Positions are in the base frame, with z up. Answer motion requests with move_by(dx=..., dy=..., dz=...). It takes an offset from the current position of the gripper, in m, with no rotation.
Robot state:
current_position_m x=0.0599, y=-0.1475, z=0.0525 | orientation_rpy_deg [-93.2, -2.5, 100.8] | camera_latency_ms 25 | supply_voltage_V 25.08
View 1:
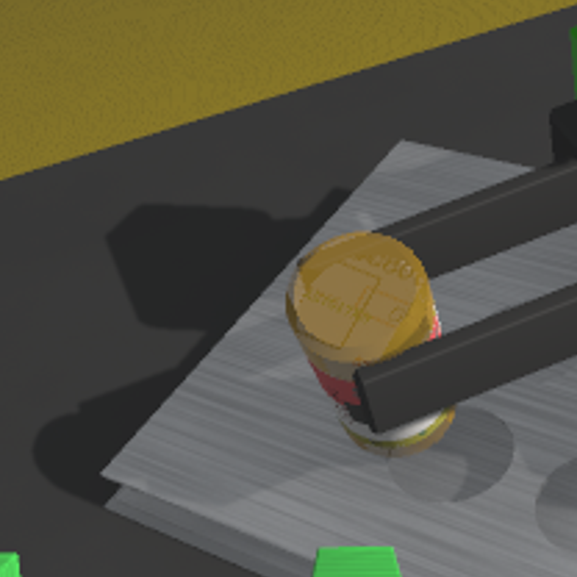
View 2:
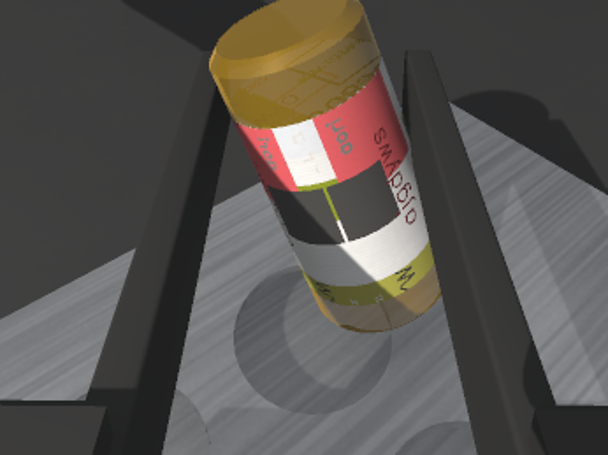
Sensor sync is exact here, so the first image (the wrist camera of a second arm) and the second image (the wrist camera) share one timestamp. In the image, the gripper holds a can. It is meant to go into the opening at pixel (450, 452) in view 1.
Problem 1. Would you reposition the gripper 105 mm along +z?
move_by(dx=0.0000, dy=0.0000, dz=0.1050)
